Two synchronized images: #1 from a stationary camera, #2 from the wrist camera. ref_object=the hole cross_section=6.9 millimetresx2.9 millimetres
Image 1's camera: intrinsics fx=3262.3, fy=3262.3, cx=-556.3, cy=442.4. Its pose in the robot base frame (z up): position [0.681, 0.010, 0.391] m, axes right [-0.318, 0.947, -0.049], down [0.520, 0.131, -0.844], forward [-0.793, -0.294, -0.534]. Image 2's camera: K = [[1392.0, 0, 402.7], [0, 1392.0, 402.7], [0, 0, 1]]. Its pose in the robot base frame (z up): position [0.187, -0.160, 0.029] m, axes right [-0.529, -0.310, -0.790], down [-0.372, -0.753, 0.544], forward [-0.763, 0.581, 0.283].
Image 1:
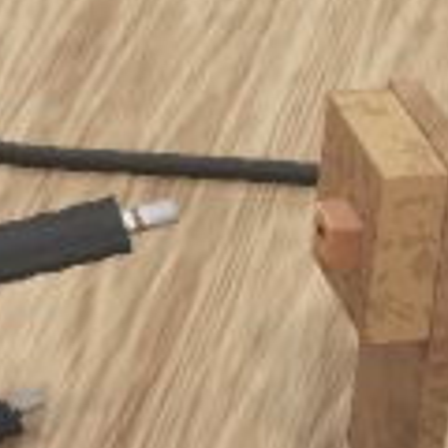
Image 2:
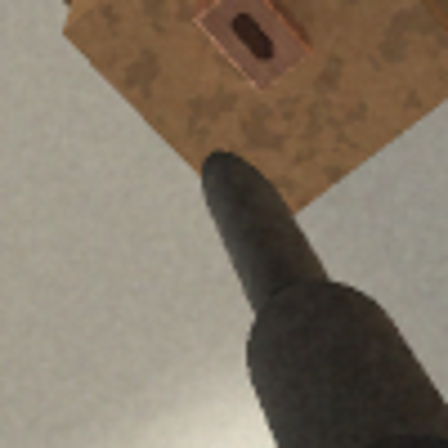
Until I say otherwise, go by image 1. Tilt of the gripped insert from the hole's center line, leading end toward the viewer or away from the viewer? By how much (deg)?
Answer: 7° toward
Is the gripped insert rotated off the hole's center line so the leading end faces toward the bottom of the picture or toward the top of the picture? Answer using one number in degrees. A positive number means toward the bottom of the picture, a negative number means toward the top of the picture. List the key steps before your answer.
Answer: Leading end at (174, 210)
30 mm back along its center line: (27, 247)
If it were straight, that would be at (26, 221)
The difference has a component of 26.1 px toward the bottom of the picture
At about 4.97 px/mm, that's 26.1 / 4.97 = 5.3 mm
Its back end leans asin(5.3 / 30) = 10° that way, so its leading end points toward the top of the picture
So: -10
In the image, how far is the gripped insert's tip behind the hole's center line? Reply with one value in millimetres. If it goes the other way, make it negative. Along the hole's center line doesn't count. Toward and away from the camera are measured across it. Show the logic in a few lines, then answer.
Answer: Image 1: leading end at (174, 210), hole at (322, 234)
Image 2: leading end at (239, 190), hole at (253, 37)
Let g be the gap along the axis, d the offset away from image 1's camera, and s the offset downward in image 1
s ≈ -6.8 mm
In image 1 it looks 28.3 mm out along the axis: 0.96 g + 0.29 d = 28.3
In image 2 it looks -1.6 mm across the axis (right is positive): 0.94 d + 0.34 s = -1.6
Solving: g = 29.3 mm, d = 0.8 mm
So: 0.8
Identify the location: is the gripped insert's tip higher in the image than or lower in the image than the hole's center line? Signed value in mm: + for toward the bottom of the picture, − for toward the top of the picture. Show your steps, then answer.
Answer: Leading end at (174, 210), hole at (322, 234)
Gap along the axis ≈ 29.3 mm
Pushed straight in, it lands at (319, 200)
Its miss has a component of 33.9 px toward the top of the picture
Scale that way ≈ 4.98 px/mm
Offset = 33.9 / 4.98 = 6.8 mm
So: -6.8
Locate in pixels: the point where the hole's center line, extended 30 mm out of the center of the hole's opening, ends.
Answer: (174, 244)
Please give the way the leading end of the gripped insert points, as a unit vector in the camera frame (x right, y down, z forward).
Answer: [0.97, -0.24, -0.10]
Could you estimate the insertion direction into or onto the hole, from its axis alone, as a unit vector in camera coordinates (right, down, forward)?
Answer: [1.00, -0.07, 0.02]
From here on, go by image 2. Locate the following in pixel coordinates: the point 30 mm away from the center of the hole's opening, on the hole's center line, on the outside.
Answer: (254, 135)
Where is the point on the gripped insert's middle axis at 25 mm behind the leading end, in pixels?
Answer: (282, 274)
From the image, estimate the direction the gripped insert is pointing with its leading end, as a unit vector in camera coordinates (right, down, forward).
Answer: [-0.26, -0.44, 0.86]
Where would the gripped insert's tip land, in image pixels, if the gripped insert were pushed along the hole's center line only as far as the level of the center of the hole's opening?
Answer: (241, 89)
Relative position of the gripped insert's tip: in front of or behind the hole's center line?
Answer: behind
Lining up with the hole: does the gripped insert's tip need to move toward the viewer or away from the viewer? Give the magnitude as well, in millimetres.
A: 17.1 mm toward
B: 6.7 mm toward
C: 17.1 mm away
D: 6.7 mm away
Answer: B
